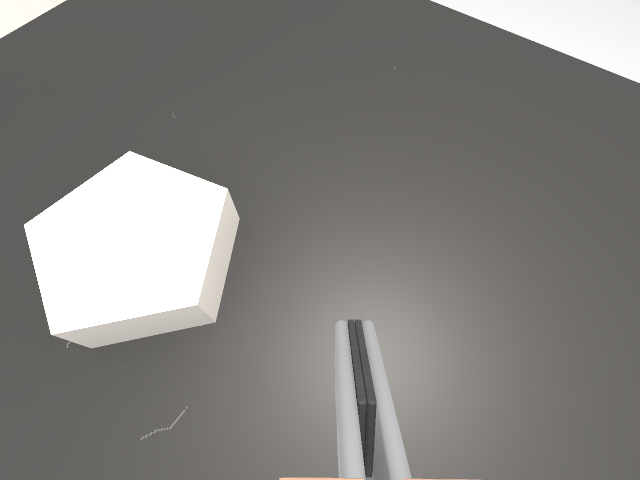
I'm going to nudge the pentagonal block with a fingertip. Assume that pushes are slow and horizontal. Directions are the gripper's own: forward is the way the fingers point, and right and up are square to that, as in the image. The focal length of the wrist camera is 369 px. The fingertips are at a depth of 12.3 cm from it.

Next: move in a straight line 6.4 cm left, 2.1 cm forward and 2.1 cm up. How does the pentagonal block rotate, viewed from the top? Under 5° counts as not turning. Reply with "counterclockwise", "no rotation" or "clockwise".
no rotation

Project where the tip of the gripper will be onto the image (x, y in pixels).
[179, 266]

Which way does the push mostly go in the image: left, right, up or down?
left

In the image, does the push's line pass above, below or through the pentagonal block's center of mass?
Through it
